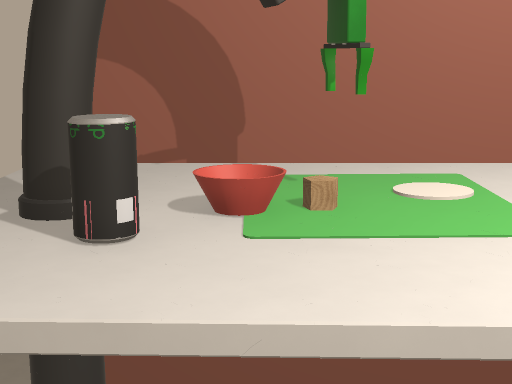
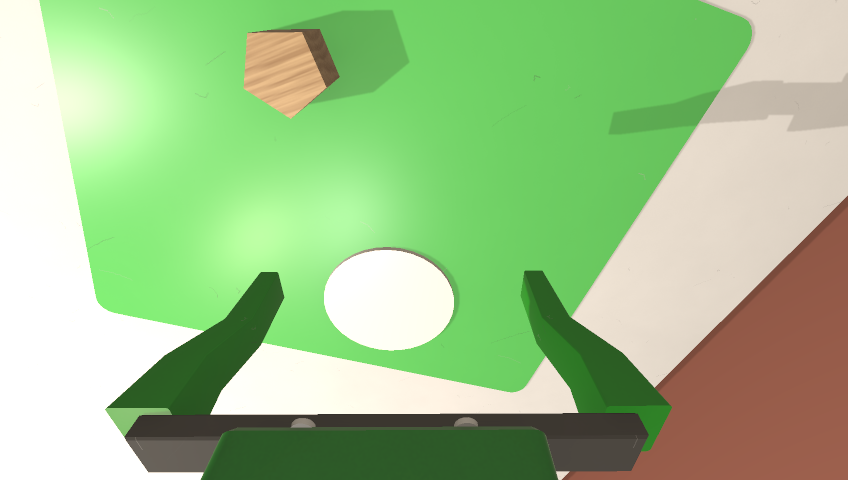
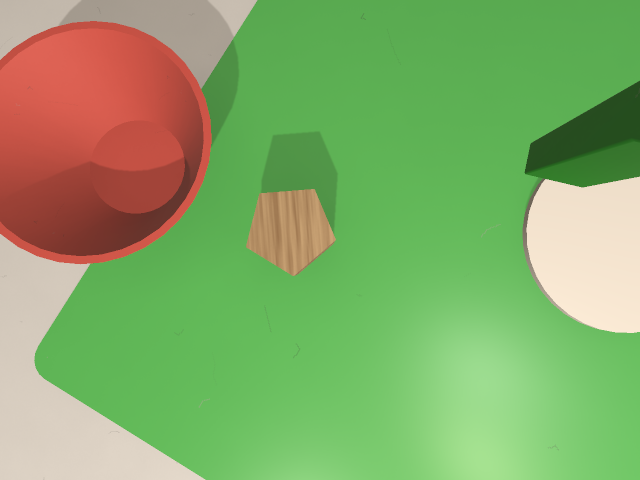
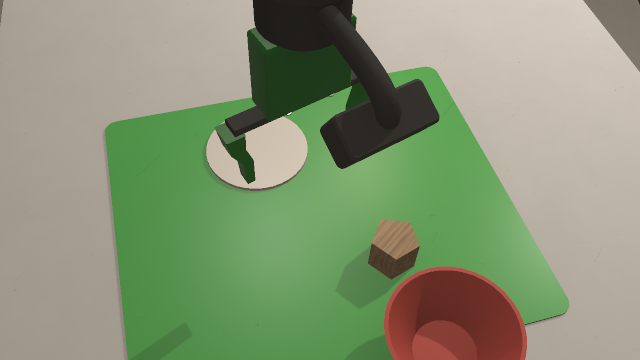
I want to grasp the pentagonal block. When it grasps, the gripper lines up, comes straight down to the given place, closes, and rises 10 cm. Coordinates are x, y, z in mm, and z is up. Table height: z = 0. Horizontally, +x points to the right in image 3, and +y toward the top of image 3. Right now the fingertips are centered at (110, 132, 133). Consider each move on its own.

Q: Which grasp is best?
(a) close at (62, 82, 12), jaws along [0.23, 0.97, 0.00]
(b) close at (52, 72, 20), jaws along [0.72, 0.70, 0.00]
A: (b)
